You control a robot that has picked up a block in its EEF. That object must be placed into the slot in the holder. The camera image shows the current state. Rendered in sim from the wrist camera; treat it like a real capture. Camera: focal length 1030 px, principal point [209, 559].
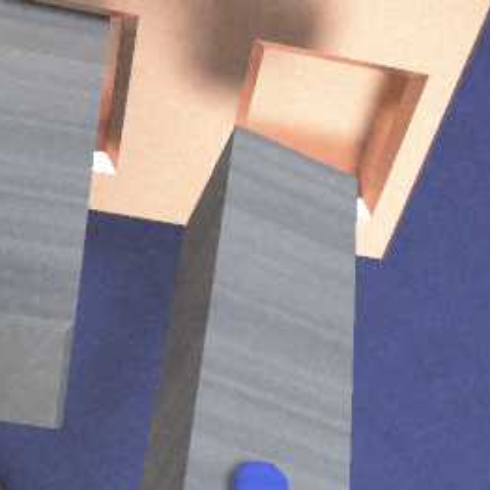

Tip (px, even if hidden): [269, 199]
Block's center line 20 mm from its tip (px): [259, 296]
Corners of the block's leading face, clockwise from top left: [239, 127], [349, 176], [295, 263], [193, 220]
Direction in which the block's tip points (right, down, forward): [0.10, -0.82, 0.56]
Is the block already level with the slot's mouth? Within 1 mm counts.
No
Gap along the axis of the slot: 17 mm
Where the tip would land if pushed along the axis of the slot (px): [266, 125]
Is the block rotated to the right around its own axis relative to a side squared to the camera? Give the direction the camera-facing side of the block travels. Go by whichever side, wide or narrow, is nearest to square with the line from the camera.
Yes
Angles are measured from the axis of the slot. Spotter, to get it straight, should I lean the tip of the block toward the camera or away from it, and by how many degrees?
Toward the camera, 2°
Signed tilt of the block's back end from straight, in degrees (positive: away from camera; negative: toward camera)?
-2°
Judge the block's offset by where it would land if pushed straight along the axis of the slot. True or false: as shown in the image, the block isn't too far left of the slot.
False
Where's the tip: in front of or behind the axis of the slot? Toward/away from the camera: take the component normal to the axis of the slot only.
In front
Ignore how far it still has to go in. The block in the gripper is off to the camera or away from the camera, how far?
To the camera, 3 mm.
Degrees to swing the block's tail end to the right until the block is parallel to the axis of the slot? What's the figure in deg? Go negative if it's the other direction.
5
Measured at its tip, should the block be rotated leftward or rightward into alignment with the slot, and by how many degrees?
Leftward, 5°
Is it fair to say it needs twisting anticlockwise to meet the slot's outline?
Yes
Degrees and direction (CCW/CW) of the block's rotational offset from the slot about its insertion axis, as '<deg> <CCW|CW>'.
11 CW
